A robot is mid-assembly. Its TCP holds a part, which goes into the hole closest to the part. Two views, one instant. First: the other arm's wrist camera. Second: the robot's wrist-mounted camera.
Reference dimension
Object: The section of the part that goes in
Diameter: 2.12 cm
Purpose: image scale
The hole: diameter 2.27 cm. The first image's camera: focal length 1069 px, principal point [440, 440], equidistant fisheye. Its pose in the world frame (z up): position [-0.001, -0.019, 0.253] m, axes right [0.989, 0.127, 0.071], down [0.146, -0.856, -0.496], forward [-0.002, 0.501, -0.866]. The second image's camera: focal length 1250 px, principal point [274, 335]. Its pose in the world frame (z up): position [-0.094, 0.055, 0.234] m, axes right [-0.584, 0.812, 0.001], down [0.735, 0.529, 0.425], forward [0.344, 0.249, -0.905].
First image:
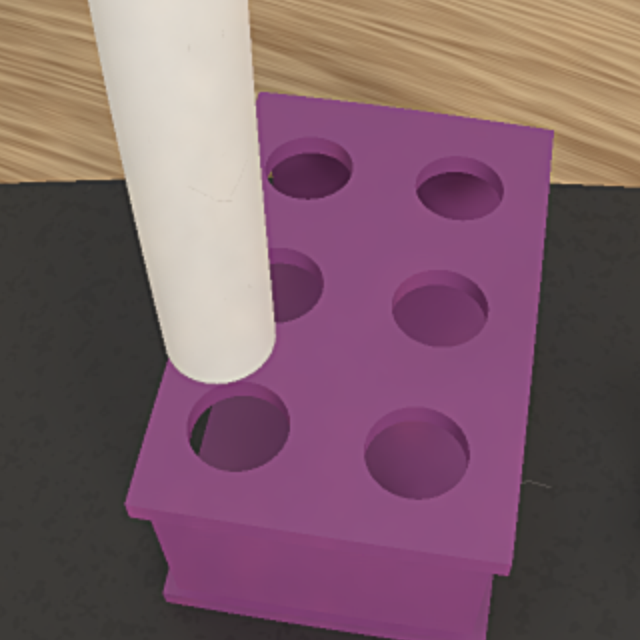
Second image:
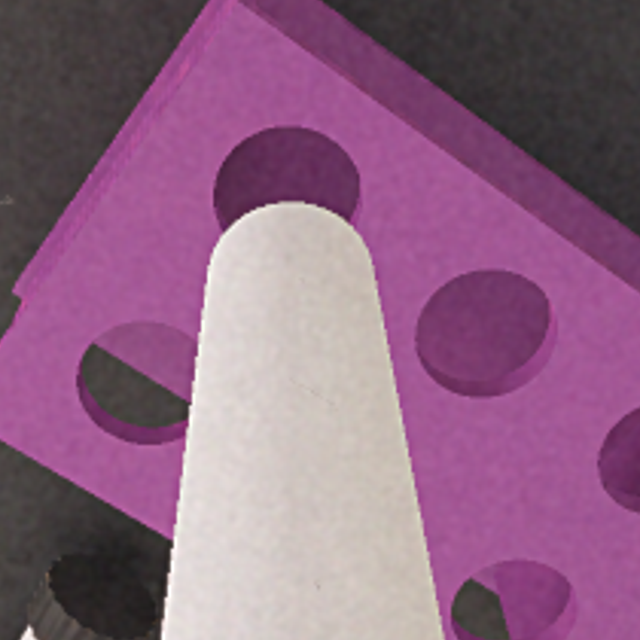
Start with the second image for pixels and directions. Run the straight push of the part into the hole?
Yes. It's lined up and straight, so slide it straight in.
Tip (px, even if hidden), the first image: [220, 339]
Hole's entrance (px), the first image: [238, 425]
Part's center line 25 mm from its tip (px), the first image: [206, 256]
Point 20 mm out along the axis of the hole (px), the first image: [229, 374]
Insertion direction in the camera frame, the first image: [-0.07, 0.50, 0.87]
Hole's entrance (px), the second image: [288, 198]
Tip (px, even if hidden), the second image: [290, 278]
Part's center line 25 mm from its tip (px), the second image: [293, 365]
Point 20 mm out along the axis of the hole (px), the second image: [289, 246]
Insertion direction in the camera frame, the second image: [0.00, -0.42, 0.91]
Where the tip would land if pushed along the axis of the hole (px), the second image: [287, 195]
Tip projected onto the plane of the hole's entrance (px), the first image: [236, 426]
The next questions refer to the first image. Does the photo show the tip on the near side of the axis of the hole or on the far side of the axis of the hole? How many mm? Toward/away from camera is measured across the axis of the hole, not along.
0.1 mm to the near side
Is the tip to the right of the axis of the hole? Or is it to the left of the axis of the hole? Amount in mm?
0.5 mm left
